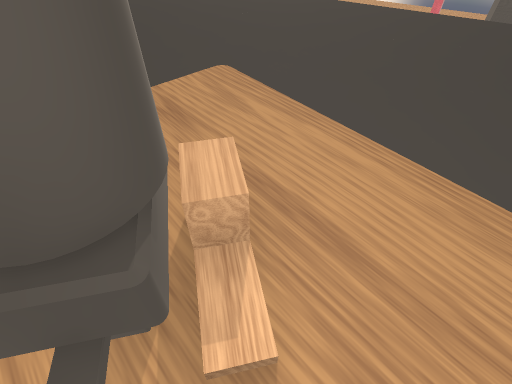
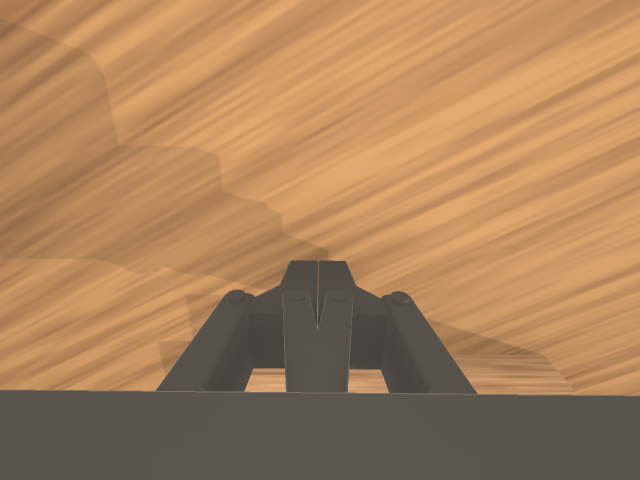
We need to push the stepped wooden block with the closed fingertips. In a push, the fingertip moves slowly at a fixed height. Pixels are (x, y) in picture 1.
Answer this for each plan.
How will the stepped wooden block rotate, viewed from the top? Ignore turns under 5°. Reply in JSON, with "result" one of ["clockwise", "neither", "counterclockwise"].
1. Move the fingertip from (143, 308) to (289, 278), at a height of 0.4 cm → {"result": "counterclockwise"}
